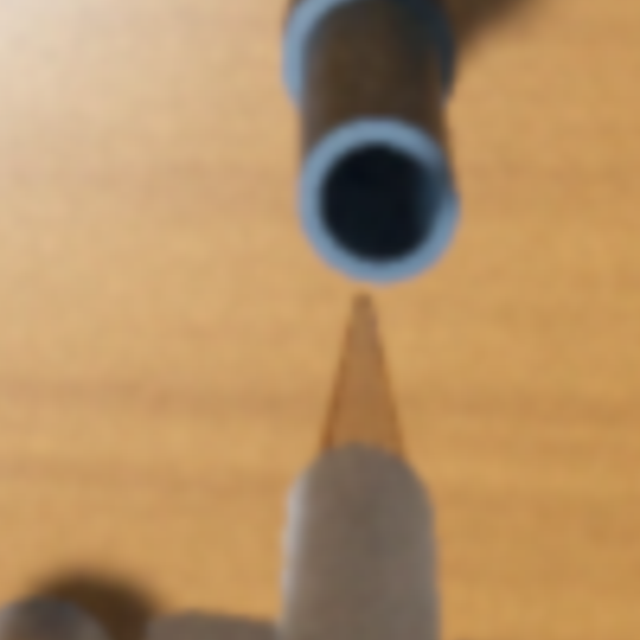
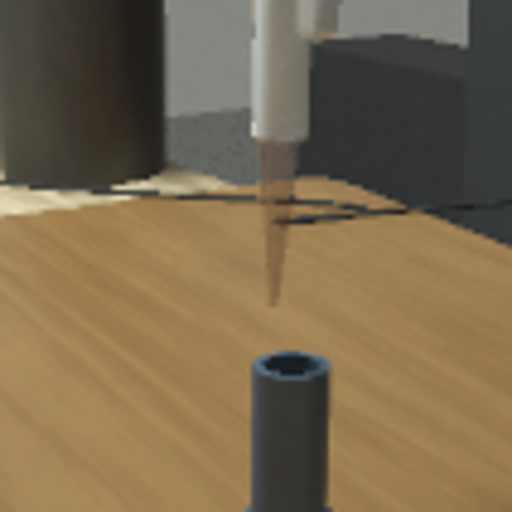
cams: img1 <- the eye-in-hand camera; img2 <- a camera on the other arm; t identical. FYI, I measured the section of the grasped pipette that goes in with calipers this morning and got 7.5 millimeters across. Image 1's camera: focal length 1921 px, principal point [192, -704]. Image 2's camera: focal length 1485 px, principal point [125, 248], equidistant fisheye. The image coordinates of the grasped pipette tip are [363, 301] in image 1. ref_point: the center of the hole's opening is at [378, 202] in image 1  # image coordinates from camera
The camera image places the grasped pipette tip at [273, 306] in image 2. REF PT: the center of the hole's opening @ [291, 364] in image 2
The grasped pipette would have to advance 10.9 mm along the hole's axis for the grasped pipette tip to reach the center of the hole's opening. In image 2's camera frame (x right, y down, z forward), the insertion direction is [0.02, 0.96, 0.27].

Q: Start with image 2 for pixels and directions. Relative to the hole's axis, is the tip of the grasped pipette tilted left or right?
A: Left
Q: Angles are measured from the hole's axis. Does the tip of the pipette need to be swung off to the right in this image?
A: Yes.
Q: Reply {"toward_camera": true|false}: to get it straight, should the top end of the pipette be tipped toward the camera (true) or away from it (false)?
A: {"toward_camera": true}
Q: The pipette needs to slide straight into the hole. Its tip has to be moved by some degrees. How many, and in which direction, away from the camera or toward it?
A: 3.0 degrees, away from the camera.
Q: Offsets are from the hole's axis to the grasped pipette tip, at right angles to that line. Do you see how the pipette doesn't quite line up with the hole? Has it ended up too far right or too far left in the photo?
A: It's ended up too far left.
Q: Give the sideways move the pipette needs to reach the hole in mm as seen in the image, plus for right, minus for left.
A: +3.4 mm
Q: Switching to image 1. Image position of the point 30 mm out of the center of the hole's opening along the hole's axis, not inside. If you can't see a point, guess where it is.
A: [392, 402]
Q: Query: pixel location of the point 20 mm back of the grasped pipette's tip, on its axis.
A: [362, 434]
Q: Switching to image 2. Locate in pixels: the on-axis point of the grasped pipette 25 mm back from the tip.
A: [278, 166]
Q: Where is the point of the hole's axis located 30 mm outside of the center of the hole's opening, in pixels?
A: [293, 201]
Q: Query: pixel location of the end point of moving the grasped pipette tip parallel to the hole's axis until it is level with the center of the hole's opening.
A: [272, 364]
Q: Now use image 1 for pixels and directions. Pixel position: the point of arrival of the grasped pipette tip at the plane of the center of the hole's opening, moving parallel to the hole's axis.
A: [360, 236]
